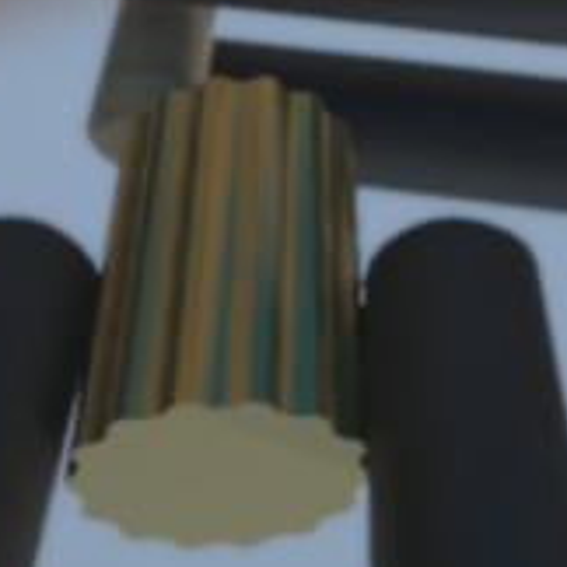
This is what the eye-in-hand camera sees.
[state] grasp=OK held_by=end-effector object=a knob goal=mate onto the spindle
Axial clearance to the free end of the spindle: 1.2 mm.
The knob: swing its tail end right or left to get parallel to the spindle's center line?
Left
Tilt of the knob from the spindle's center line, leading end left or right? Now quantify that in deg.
Left, 2°
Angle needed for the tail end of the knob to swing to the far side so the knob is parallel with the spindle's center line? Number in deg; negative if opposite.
+1
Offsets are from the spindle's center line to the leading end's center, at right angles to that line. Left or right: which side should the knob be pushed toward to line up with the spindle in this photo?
left
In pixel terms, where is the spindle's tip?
(139, 145)
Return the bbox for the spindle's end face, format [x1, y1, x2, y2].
[96, 117, 180, 172]
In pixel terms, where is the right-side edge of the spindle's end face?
(180, 150)
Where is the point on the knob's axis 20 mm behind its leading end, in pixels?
(223, 427)
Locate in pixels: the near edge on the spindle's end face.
(142, 117)
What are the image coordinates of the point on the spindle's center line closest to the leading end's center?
(136, 157)
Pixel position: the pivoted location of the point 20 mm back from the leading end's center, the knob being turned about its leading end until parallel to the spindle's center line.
(209, 428)
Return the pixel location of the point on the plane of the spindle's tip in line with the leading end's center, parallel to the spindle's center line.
(240, 144)
